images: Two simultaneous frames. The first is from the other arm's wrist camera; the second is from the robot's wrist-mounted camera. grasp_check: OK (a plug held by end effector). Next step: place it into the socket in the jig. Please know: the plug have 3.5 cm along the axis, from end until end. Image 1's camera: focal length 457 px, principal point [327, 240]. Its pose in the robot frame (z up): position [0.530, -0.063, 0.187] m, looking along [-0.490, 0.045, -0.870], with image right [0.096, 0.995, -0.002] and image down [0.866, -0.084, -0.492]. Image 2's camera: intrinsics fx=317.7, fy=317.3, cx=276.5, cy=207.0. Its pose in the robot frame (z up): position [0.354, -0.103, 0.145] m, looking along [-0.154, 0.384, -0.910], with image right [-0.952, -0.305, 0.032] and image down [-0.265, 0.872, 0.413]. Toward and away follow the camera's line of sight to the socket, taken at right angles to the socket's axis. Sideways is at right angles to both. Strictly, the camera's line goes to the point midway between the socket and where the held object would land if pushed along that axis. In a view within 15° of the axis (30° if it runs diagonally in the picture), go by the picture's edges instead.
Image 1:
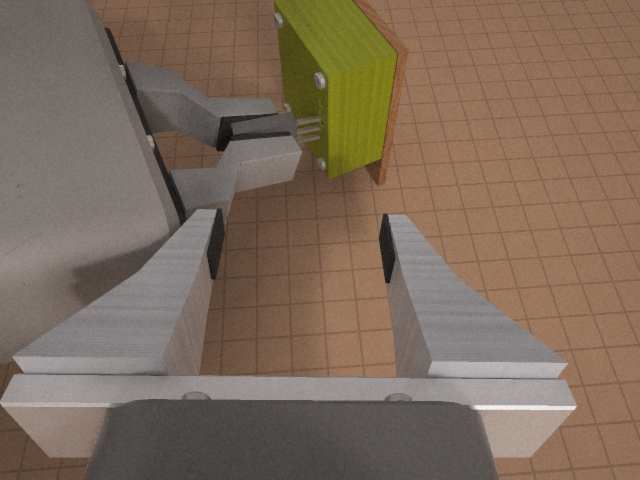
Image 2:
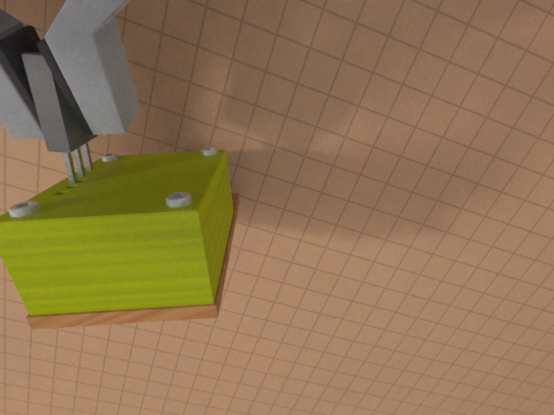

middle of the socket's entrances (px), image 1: [321, 113]
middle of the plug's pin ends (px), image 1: [319, 127]
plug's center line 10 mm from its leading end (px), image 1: [296, 132]
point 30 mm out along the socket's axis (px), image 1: [249, 139]
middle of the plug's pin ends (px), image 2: [82, 176]
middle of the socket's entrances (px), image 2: [70, 186]
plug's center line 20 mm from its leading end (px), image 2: [67, 111]
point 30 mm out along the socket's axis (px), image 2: [32, 76]
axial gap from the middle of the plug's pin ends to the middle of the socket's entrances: 1 mm
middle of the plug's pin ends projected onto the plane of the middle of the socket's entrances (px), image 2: [82, 178]
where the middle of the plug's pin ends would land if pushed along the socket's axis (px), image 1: [321, 126]
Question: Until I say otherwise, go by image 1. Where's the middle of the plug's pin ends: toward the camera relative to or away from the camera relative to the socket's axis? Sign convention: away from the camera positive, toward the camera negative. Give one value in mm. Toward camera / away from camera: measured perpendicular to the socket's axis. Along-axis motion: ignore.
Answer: 5
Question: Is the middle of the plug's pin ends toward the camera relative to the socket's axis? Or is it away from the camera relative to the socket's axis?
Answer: away
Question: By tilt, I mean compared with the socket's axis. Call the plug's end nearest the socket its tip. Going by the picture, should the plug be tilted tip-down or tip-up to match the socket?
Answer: tip-up
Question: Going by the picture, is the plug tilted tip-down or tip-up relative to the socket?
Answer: tip-down
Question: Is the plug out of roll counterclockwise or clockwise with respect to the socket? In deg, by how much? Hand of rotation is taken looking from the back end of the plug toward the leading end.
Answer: 0°
